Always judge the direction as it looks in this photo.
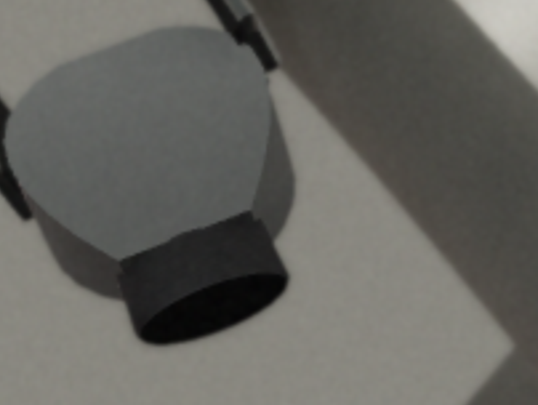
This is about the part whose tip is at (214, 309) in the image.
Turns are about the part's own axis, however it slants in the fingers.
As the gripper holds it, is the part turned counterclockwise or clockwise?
Clockwise
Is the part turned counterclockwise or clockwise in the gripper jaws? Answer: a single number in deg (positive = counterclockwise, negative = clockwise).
-11.2
